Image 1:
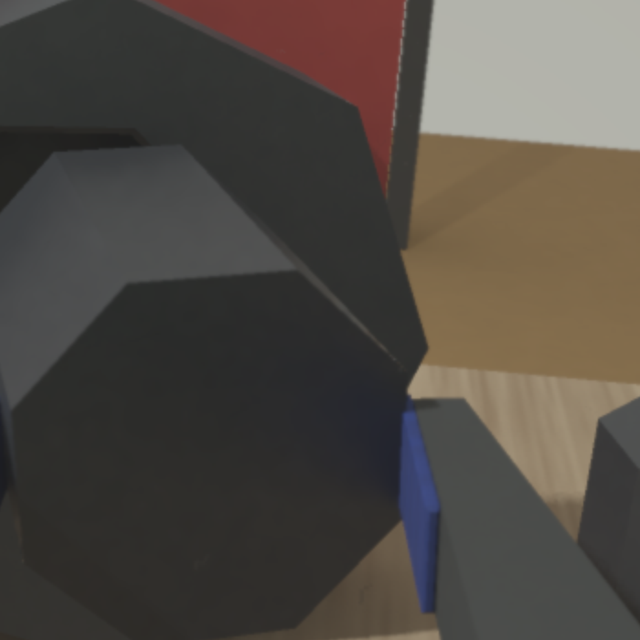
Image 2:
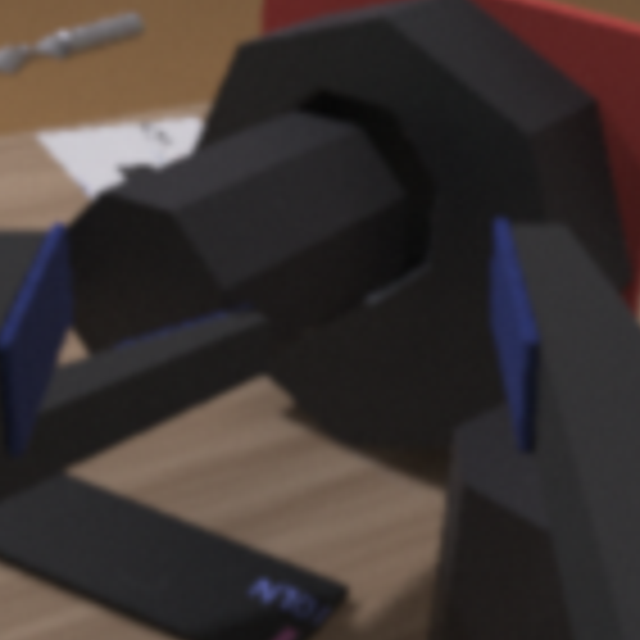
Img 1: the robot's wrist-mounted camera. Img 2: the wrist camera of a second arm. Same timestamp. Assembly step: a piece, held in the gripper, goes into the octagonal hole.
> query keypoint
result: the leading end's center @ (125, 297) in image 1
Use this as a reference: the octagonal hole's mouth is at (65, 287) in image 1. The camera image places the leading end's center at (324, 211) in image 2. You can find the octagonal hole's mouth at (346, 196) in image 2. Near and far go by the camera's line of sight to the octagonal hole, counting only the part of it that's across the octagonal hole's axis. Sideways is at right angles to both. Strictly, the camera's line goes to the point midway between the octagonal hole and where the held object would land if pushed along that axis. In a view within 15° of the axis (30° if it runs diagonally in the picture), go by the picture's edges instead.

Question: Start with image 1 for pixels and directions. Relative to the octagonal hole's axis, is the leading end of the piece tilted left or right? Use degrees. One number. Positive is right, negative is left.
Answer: 0
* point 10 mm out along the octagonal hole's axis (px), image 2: (317, 210)
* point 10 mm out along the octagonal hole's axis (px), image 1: (75, 310)
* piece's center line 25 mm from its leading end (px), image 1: (161, 364)
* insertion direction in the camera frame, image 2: [0.58, -0.35, 0.74]

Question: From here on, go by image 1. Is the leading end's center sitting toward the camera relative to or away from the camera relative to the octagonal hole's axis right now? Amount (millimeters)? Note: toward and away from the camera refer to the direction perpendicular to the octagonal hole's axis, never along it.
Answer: 0.7 mm toward
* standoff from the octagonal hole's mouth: 15.8 mm
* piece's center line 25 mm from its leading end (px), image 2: (244, 250)
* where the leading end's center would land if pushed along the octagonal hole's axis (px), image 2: (369, 188)
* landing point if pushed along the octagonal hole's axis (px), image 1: (106, 262)

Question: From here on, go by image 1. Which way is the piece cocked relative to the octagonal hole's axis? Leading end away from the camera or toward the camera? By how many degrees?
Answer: 0°

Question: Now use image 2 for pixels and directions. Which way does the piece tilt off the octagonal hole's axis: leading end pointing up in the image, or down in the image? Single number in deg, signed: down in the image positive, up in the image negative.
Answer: 0
